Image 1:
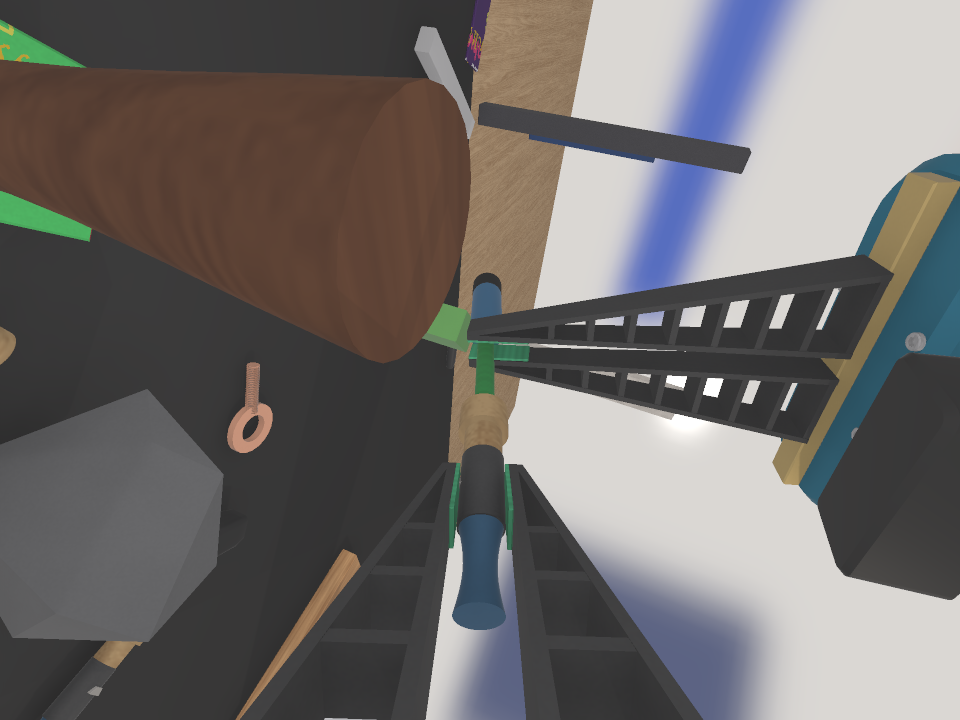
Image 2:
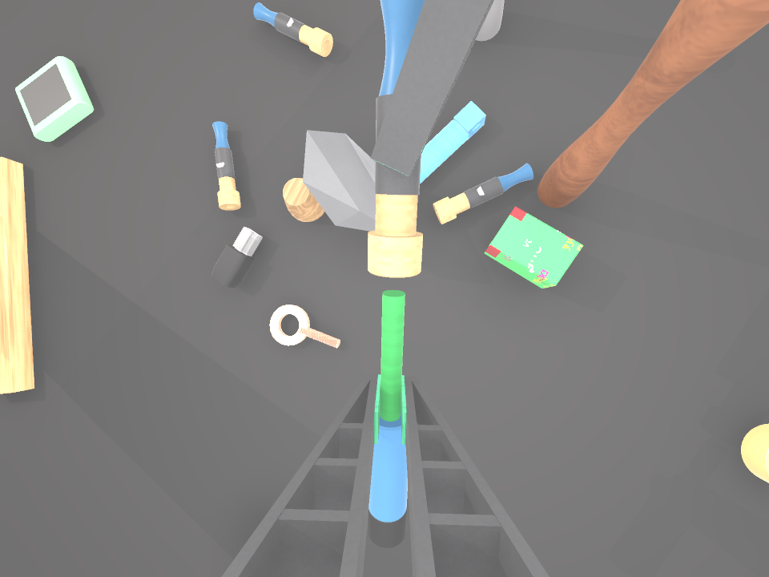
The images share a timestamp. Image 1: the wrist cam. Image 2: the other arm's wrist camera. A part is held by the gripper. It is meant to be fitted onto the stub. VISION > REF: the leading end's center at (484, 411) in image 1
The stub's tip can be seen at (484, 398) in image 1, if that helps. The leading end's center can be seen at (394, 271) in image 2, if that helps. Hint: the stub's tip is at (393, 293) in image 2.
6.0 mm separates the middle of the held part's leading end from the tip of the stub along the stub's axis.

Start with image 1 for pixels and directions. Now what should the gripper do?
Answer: It's lined up and straight, so guide it straight on.

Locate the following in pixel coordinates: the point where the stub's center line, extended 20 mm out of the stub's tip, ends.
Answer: (483, 446)

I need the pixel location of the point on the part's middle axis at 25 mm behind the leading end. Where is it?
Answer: (482, 478)

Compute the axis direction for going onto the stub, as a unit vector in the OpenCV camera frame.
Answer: [0.02, -0.56, 0.83]

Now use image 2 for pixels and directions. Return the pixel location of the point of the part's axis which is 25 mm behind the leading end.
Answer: (397, 166)

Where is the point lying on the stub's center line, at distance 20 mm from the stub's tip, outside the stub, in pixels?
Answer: (396, 214)

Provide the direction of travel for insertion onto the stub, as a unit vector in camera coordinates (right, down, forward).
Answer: [-0.02, 0.95, 0.30]

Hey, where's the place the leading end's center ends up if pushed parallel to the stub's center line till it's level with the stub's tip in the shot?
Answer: (393, 293)

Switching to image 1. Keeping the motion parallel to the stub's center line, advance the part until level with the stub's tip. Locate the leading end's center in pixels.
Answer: (484, 398)
